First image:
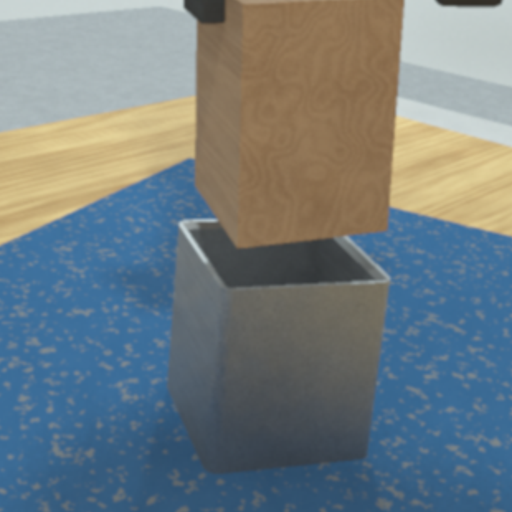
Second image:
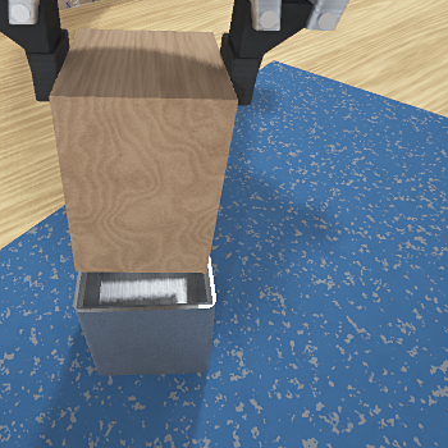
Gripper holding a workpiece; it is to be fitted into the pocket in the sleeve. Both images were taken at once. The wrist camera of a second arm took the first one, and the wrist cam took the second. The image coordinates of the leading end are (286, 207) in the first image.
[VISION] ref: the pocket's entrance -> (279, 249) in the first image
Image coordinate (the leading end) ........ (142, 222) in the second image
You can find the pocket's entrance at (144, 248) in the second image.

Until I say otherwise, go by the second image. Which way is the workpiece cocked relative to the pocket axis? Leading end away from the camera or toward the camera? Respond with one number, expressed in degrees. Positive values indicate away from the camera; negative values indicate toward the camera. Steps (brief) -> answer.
Leading end at (142, 222)
50 mm back along its center line: (143, 124)
If it were straight, that would be at (132, 128)
The difference has a component of 3.5 px away from the camera
At about 1.74 px/mm, that's 3.5 / 1.74 = 2.0 mm
Its top leans asin(2.0 / 50) = 2° that way, so its leading end points toward the camera
Answer: -2
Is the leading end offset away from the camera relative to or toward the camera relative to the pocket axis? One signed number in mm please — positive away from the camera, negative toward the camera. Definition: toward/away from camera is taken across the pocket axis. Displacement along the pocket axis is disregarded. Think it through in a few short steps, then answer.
The second image: leading end at (142, 222), pocket at (144, 248)
The first image: leading end at (286, 207), pocket at (279, 249)
Let g be the gap along the axis, d the offset away from the second image's camera, and s the offset to the right in the second image
s ≈ 0.1 mm
In the second image it looks 10.6 mm out along the axis: 0.58 g + 0.81 d = 10.6
In the first image it looks 13.7 mm out along the axis: 0.93 g - 0.34 d - 0.18 s = 13.7
Solving: g = 15.5 mm, d = 2.0 mm
Answer: +2.0
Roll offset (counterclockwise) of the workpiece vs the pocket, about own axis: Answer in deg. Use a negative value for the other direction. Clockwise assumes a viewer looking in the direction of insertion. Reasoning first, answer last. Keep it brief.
Across its leading end, its midline runs from (84, 221) to (199, 223)
Matched to the pocket, that would run from (84, 221) to (199, 223)
So it's rolled about 0°
Answer: 0
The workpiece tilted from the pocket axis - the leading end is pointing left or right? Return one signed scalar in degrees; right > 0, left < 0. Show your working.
Leading end at (142, 222)
50 mm back along its center line: (143, 124)
If it were straight, that would be at (132, 128)
The difference has a component of 12.2 px right
At about 2.91 px/mm, that's 12.2 / 2.91 = 4.2 mm
Its top leans asin(4.2 / 50) = 5° that way, so its leading end points left
Answer: -5
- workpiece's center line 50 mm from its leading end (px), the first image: (292, 60)
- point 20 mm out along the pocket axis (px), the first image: (285, 192)
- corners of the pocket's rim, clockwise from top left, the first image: (188, 223), (320, 219), (380, 277), (230, 285)
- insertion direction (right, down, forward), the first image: [-0.07, 0.97, 0.25]
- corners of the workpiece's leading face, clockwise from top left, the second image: (91, 182), (194, 184), (206, 273), (75, 272)
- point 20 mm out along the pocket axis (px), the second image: (141, 219)
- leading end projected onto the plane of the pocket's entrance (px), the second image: (144, 244)
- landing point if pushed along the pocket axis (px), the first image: (281, 251)
